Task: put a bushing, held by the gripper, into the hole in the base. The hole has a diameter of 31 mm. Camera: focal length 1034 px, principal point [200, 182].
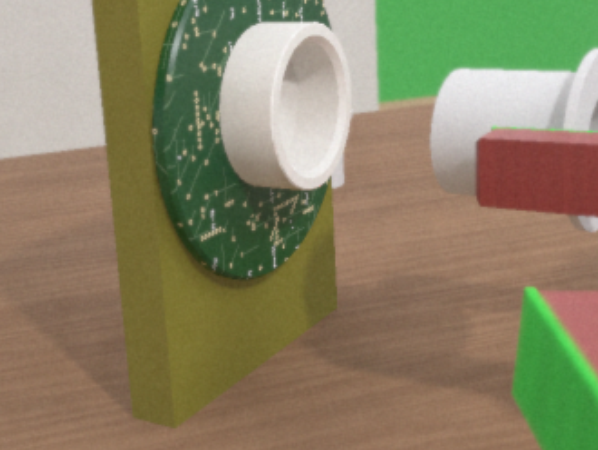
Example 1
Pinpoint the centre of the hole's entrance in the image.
[314, 107]
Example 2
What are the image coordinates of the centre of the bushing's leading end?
[457, 131]
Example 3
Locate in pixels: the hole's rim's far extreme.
[343, 108]
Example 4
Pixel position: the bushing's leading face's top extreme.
[462, 69]
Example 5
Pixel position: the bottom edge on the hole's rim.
[311, 171]
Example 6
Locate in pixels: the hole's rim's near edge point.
[282, 105]
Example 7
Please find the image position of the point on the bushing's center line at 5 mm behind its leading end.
[478, 133]
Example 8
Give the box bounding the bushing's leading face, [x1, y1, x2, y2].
[430, 69, 481, 193]
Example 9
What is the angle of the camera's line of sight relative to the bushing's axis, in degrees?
67
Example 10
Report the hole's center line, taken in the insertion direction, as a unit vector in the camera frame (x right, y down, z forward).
[-0.82, -0.08, 0.56]
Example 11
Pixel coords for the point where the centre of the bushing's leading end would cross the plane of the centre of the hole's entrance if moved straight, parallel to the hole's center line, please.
[320, 124]
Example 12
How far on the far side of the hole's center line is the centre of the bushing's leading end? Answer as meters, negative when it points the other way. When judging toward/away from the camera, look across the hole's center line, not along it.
0.0036
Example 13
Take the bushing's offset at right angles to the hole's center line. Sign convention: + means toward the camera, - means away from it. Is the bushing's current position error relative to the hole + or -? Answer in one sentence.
The error is -.
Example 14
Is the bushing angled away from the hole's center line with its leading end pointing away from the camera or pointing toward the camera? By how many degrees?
3 degrees away
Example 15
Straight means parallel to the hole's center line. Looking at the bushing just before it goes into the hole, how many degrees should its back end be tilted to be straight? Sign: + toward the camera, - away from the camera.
-3°
